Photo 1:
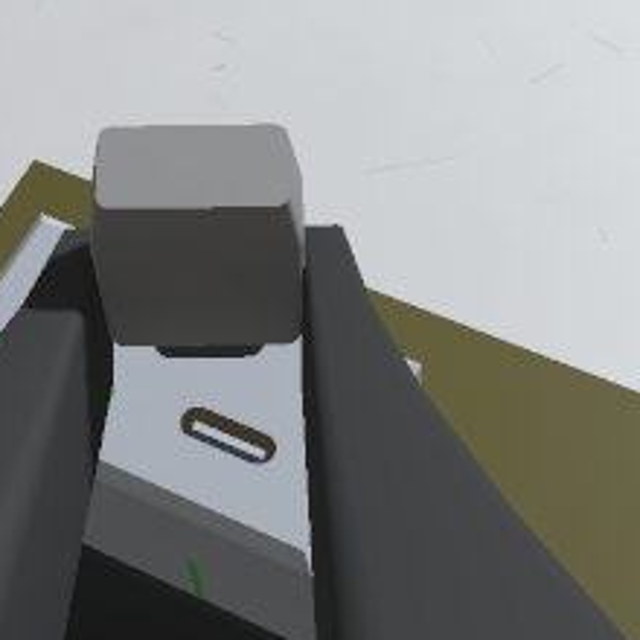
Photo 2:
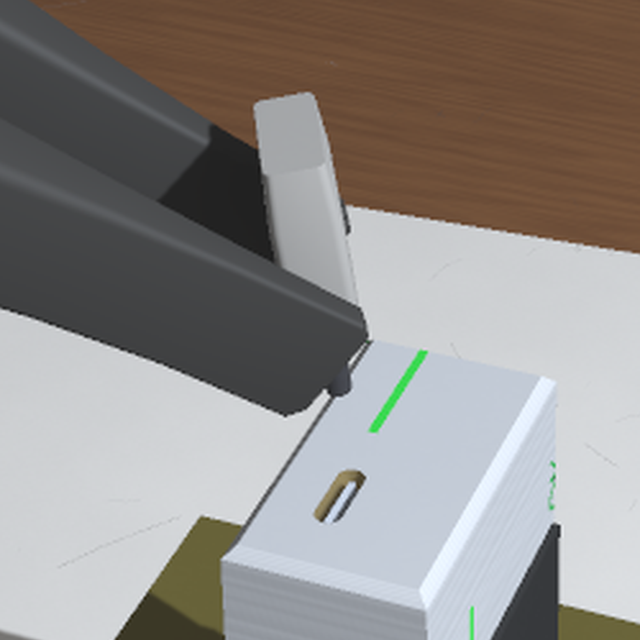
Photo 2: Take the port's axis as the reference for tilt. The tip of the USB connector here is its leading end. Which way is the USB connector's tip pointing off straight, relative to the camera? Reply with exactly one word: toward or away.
away
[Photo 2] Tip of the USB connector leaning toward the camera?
No
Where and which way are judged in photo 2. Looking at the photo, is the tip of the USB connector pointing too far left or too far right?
It's pointing too far right.
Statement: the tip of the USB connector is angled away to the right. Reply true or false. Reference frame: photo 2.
true
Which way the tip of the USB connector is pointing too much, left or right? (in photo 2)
It points too much to the right.
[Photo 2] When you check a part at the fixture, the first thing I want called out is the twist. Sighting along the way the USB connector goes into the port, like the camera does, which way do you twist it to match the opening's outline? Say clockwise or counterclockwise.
clockwise
